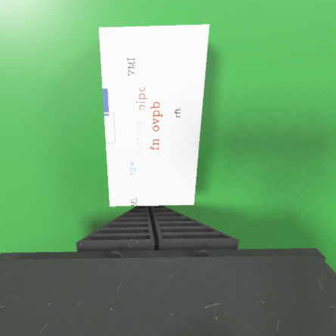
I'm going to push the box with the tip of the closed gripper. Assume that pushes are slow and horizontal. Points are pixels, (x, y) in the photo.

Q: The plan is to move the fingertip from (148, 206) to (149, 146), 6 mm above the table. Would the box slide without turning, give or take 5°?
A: Yes.
